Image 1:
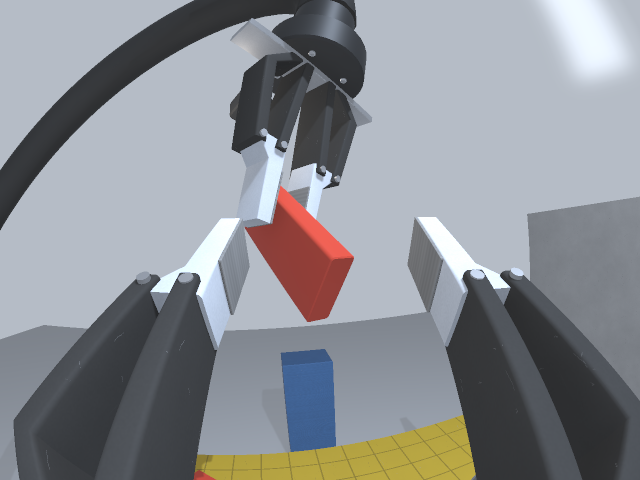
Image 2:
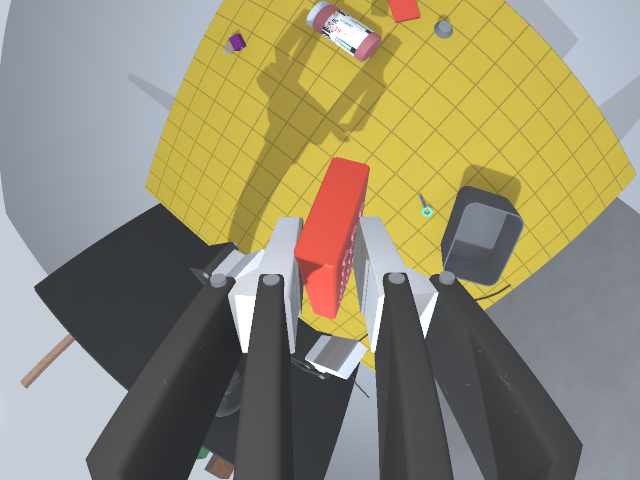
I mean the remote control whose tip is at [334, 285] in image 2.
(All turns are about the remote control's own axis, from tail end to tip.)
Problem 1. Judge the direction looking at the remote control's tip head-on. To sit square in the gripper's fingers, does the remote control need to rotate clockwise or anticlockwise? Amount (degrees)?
Clockwise, 19.6°
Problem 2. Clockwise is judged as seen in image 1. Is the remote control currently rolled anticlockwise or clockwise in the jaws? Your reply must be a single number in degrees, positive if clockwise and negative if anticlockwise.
-19.6
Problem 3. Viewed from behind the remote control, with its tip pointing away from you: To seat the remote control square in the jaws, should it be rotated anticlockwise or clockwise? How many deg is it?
Anticlockwise, 19.6°
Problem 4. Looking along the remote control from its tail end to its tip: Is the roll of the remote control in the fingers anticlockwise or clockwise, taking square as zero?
Clockwise
